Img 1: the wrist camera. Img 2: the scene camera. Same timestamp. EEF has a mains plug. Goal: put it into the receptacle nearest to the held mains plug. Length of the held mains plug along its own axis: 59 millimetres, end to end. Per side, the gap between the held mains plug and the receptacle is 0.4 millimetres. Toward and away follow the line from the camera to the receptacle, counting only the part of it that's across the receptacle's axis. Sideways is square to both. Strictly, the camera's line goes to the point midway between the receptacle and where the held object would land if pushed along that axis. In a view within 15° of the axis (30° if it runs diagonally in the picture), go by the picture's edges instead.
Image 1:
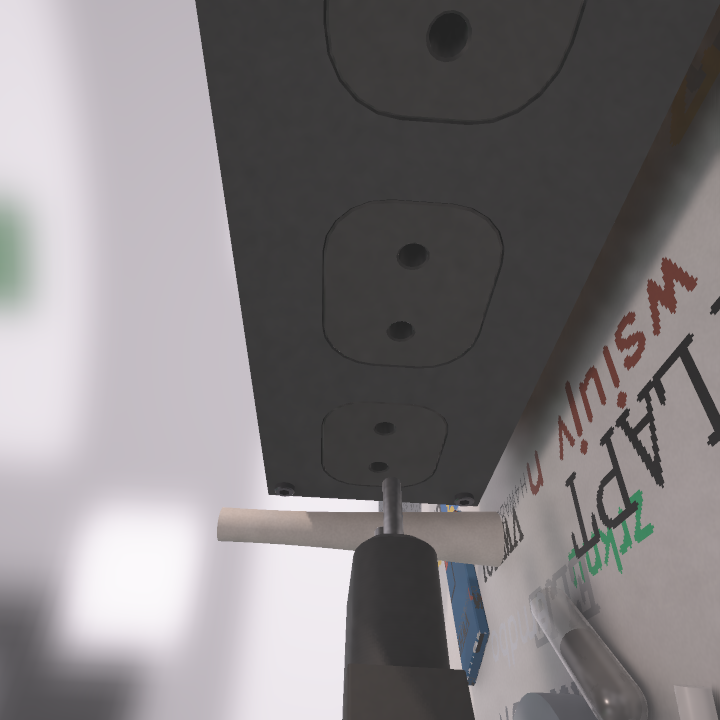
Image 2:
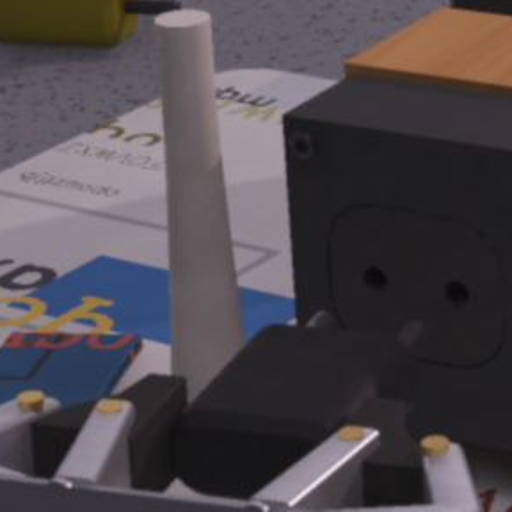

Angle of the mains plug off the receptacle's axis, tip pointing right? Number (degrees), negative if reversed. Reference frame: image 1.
-1
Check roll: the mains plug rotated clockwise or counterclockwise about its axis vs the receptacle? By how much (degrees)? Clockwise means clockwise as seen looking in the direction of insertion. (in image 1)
1 deg clockwise
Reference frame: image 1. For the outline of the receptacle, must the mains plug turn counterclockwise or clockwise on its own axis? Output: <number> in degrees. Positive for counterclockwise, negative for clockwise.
1
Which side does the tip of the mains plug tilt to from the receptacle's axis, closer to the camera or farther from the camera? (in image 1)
farther
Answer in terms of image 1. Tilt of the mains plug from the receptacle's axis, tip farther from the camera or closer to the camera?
farther
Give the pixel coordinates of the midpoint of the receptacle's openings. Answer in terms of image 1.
(381, 449)
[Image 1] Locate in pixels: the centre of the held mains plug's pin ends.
(387, 506)
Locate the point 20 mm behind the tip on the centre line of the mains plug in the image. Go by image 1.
(389, 581)
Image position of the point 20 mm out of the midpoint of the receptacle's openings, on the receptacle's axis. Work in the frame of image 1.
(381, 518)
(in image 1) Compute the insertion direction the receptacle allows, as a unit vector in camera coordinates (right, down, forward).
[0.03, -0.73, 0.68]
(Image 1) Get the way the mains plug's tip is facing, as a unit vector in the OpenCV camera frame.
[0.02, -0.58, 0.81]
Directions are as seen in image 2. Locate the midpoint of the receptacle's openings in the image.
(415, 286)
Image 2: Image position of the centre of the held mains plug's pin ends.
(371, 325)
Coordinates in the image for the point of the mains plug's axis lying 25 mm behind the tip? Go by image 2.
(324, 380)
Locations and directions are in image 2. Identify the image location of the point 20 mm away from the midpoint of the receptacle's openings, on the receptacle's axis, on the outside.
(362, 325)
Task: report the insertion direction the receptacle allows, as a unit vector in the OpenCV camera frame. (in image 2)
[0.39, -0.28, 0.88]
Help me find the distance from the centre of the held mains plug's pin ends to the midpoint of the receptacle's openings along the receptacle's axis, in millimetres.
16.9
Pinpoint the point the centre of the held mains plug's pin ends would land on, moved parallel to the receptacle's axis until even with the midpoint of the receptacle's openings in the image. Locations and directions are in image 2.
(415, 292)
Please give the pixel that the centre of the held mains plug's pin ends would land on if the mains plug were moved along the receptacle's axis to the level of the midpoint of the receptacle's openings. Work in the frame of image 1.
(386, 449)
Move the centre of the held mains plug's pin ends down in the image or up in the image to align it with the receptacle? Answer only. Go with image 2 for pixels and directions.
up
